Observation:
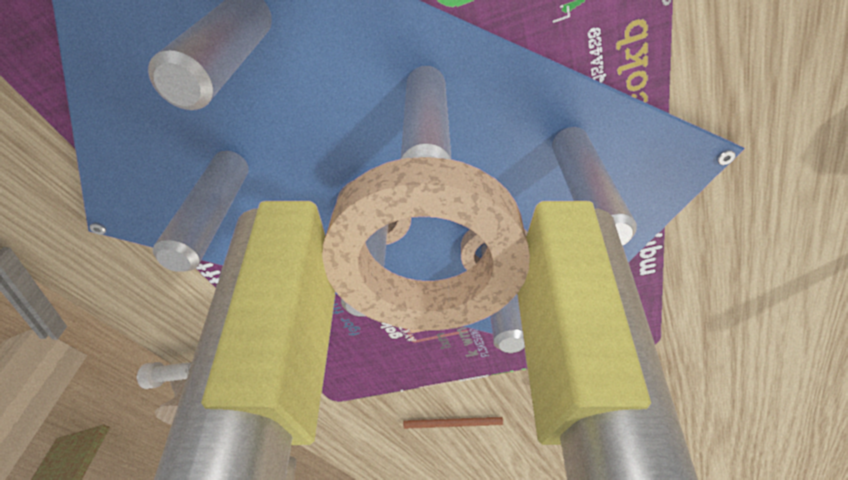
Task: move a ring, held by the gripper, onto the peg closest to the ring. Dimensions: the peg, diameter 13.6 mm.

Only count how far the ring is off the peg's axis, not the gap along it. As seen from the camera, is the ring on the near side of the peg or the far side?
near

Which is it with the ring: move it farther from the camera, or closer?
Move it farther from the camera, 12.6 mm.

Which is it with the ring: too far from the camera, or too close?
Too close to the camera, 12.6 mm.
